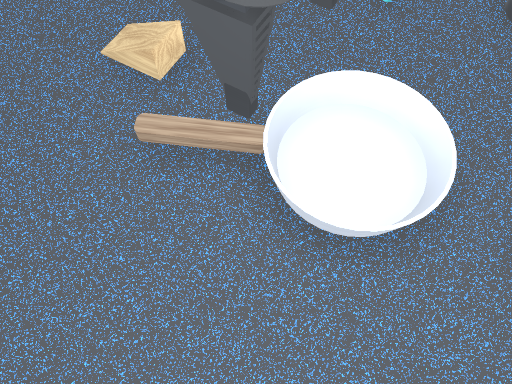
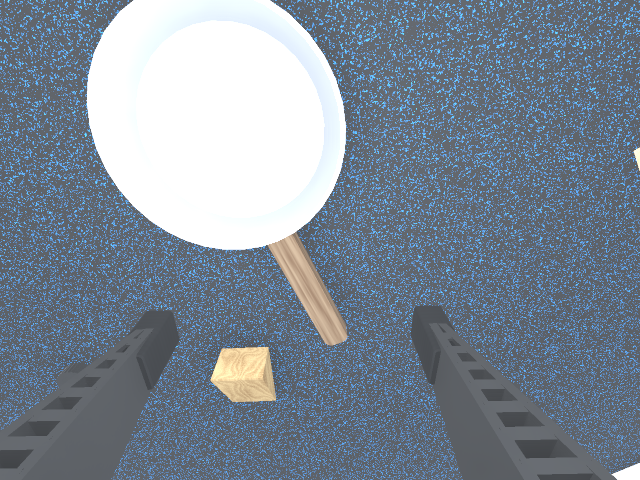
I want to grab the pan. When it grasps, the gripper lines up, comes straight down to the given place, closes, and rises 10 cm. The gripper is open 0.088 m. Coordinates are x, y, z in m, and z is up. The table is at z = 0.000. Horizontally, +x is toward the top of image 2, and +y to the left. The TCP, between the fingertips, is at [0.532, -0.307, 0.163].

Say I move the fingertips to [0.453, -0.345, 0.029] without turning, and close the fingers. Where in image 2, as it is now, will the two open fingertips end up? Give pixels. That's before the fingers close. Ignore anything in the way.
[300, 292] and [402, 290]

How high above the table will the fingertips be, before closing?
0.029 m

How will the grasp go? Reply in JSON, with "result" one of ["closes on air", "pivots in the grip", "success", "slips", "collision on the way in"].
{"result": "collision on the way in"}

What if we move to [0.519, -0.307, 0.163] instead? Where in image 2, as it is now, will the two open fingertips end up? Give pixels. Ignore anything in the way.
[183, 350] and [407, 346]

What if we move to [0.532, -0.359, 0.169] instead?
[314, 335] and [559, 330]
